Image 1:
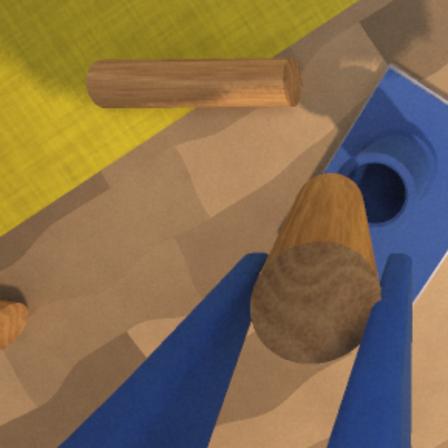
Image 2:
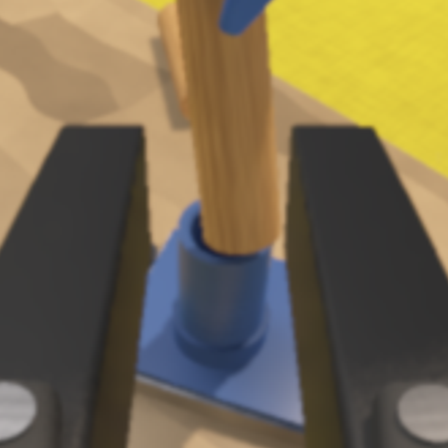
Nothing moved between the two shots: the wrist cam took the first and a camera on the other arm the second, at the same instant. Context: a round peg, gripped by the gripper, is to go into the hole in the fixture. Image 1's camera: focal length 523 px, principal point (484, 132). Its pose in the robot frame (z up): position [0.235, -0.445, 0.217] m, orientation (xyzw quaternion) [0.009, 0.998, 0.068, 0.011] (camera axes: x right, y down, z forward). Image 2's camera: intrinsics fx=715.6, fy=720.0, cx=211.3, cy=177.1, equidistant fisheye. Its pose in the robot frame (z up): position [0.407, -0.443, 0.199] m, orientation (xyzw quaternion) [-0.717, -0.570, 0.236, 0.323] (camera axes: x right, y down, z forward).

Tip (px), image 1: (329, 205)
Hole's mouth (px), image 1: (373, 193)
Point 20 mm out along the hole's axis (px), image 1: (357, 211)
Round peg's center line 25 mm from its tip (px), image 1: (327, 224)
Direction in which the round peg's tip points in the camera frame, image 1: [-0.26, -0.06, 0.96]
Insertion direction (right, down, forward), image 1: [0.02, -0.14, 0.99]
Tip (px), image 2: (242, 232)
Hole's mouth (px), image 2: (226, 227)
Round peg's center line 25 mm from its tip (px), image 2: (234, 145)
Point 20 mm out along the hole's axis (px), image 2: (229, 175)
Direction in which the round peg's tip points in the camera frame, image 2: [0.10, 0.88, 0.46]
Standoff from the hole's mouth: 10.0 mm
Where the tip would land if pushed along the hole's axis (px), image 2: (240, 257)
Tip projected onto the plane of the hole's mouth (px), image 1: (339, 197)
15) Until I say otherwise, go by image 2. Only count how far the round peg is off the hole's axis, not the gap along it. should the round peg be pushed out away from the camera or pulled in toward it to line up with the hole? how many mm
pushed out away from the camera, 10.5 mm
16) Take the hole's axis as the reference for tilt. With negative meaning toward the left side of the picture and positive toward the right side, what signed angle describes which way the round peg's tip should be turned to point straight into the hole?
-8°
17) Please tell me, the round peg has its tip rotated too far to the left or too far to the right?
Too far to the right.
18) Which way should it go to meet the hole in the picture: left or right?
Left
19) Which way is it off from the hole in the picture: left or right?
Right
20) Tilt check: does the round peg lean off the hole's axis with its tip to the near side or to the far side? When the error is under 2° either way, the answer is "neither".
Near side
